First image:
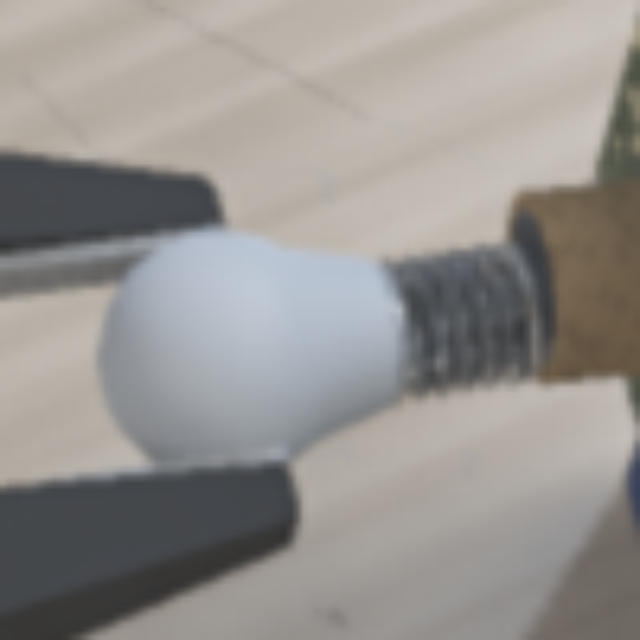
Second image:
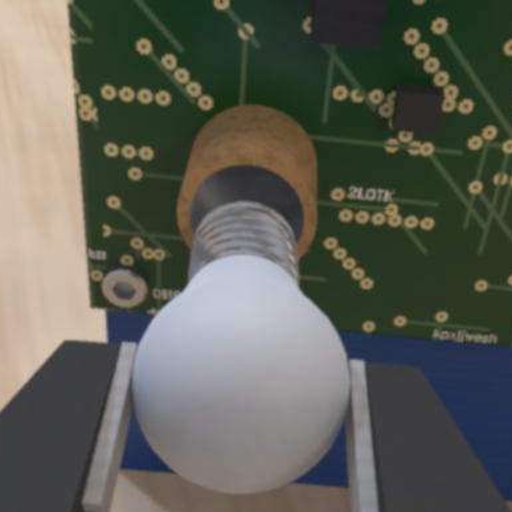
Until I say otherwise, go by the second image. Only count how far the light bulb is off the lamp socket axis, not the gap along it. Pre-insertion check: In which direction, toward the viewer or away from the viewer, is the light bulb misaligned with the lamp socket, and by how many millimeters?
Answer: Away from the viewer, 3.3 mm
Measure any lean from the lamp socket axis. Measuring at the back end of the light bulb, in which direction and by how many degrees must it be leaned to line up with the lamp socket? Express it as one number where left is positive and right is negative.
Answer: +3.2°
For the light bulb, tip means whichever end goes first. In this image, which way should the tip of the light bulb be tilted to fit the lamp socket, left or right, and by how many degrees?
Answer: Right, 3.2 degrees
